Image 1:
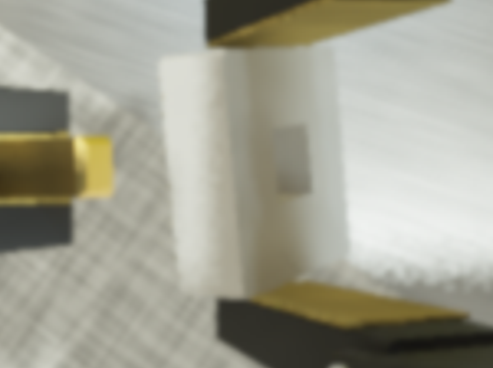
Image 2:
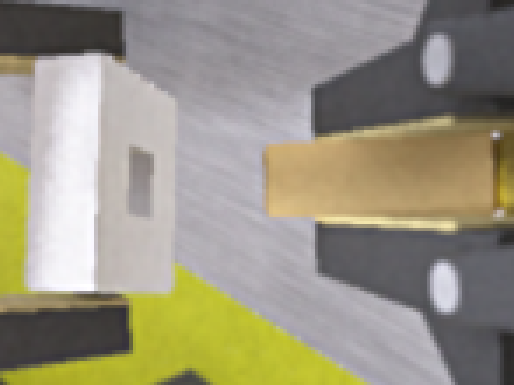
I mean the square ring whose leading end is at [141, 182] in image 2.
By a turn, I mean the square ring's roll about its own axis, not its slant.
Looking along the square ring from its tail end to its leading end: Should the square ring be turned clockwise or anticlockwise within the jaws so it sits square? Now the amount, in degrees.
6 degrees clockwise

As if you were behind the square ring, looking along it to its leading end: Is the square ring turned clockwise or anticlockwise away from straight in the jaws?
anticlockwise

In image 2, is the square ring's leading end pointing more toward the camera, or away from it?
toward
